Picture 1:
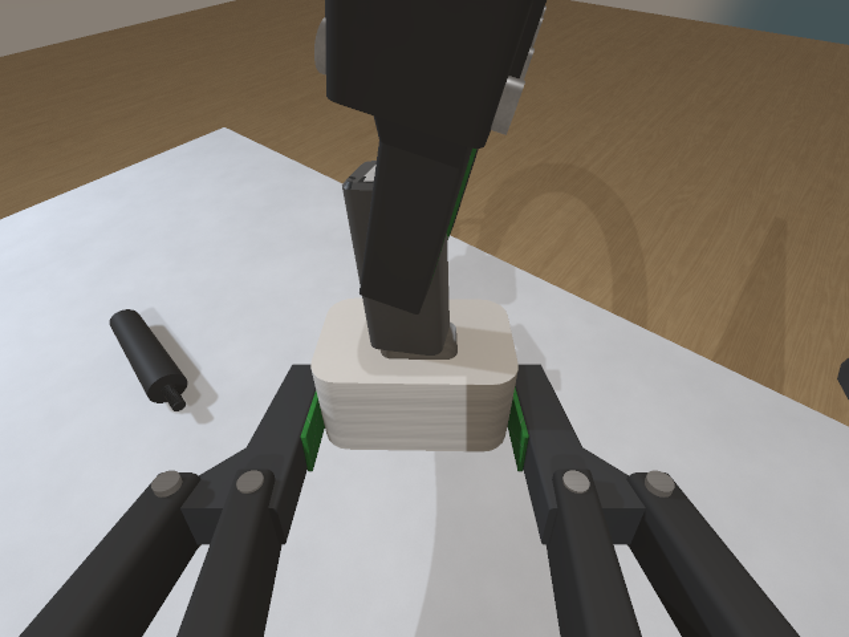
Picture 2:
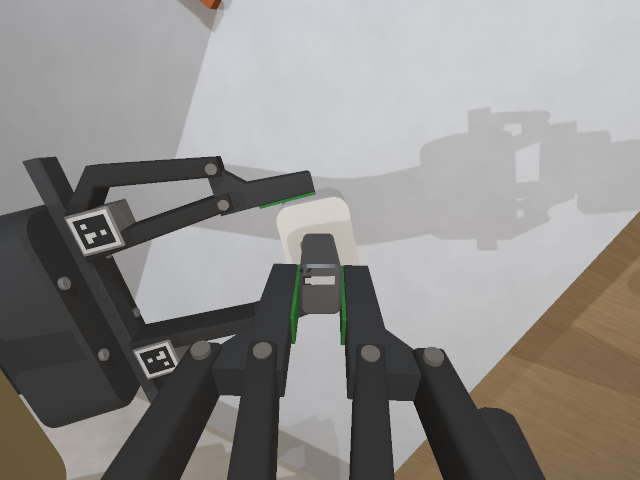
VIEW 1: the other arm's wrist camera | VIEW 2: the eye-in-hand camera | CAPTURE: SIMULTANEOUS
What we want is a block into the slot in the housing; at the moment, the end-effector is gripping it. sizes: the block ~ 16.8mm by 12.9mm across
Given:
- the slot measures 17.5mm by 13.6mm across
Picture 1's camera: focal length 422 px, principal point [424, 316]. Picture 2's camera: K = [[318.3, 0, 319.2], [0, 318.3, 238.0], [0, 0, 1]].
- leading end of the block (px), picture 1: [411, 336]
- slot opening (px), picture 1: [419, 339]
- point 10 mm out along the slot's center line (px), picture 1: [419, 304]
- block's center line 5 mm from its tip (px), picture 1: [409, 320]
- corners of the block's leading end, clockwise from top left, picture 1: [387, 318], [447, 325], [437, 356], [373, 348]
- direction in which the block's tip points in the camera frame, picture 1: [0.06, 0.79, 0.62]
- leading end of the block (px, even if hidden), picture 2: [318, 252]
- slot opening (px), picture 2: [319, 255]
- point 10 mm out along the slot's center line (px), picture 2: [319, 265]
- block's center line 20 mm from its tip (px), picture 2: [319, 269]
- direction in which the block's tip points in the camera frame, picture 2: [-0.02, -0.26, 0.96]
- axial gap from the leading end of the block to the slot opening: 0.6 mm
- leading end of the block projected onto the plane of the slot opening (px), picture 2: [318, 251]
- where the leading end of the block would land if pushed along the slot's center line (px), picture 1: [411, 338]
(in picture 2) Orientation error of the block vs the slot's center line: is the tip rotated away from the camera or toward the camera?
away
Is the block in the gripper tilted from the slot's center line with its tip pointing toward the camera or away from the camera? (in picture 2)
away
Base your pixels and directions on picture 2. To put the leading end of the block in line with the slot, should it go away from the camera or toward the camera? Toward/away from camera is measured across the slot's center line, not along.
away
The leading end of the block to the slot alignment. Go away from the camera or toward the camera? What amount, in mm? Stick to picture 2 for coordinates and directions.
2.0 mm away
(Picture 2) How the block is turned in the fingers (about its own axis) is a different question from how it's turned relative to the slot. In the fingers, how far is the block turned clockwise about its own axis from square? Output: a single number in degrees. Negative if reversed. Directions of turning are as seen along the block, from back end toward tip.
-1
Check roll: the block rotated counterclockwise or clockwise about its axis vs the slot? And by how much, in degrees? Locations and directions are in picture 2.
12 deg clockwise
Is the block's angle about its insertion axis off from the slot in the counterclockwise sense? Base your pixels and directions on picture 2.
No.
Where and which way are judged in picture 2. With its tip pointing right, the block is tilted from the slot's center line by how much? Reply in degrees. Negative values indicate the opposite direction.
0
